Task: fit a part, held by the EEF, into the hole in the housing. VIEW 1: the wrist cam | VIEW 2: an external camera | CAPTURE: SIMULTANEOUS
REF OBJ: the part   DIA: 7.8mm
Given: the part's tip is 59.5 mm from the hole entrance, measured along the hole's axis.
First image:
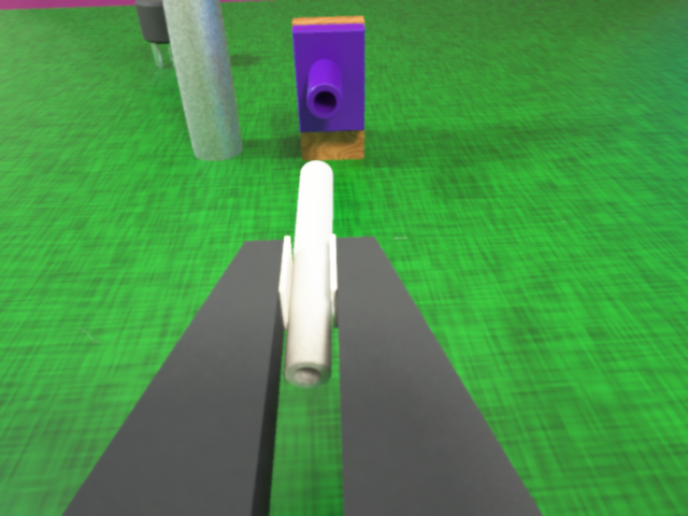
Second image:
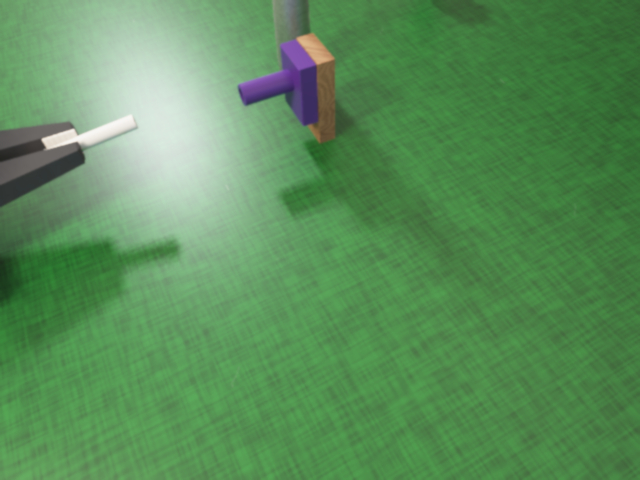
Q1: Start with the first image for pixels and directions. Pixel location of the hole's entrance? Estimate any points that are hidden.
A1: x=325, y=102
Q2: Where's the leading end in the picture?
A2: x=316, y=174
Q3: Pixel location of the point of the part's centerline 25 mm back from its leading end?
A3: x=313, y=242
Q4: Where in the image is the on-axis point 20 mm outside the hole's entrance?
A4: x=325, y=124
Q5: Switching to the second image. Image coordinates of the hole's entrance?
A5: x=241, y=95
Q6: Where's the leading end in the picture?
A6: x=135, y=121
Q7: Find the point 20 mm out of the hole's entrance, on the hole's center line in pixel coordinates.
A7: x=207, y=105
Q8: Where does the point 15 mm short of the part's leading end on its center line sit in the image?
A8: x=108, y=132
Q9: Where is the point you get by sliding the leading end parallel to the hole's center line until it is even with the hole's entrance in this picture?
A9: x=239, y=89
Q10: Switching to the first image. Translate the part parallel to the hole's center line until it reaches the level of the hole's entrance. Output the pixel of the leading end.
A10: x=318, y=94
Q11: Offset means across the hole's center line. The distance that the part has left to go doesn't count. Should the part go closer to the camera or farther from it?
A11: Farther
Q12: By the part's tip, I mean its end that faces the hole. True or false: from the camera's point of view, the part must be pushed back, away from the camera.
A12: True
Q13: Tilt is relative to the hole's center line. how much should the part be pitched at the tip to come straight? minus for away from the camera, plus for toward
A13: -7°
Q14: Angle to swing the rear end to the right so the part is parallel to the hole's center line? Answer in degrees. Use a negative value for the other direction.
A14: 1
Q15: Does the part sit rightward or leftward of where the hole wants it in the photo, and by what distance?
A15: Leftward, 2.2 mm
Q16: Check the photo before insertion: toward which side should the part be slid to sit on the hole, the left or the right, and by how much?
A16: The right, 2.2 mm
